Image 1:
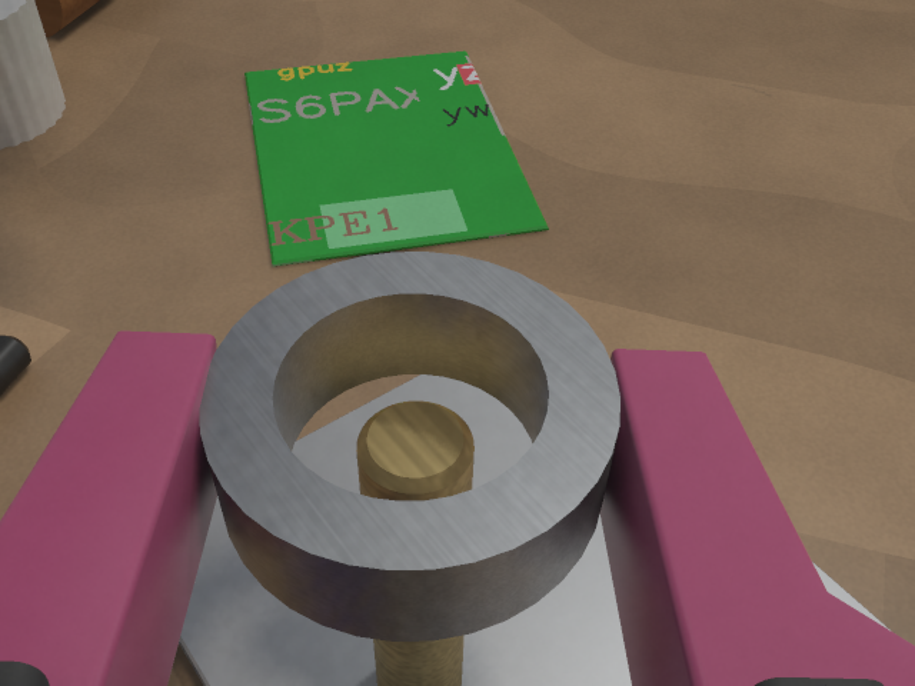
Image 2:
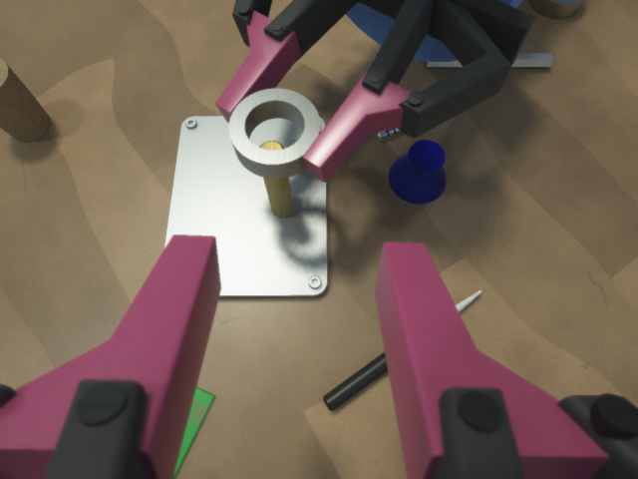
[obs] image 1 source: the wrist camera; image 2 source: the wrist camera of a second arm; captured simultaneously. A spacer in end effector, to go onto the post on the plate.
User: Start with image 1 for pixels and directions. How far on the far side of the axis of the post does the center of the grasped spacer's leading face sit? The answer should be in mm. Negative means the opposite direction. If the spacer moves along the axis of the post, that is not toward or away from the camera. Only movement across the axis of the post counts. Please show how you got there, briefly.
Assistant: Image 1: leading end at [413, 466], post at [415, 438]
Image 2: leading end at [277, 141], post at [270, 151]
Let g be the gap along the axis, d the offset away from image 1's camera, and s the offset to the right in image 1
s ≈ -0.2 mm
In image 1 it looks -2.2 mm out along the axis: 0.62 g + 0.78 d = -2.2
In image 2 it looks 2.8 mm out along the axis: 0.56 g - 0.58 d + 0.6 s = 2.8
Solving: g = 1.3 mm, d = -3.8 mm
=> -3.8
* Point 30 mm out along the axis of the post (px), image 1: [410, 130]
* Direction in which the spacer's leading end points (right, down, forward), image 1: [-0.02, 0.70, 0.72]
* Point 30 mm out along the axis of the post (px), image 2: [259, 92]
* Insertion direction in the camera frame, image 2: [0.01, 0.37, 0.93]
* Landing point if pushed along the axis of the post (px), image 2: [277, 143]
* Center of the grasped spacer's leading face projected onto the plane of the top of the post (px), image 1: [413, 476]
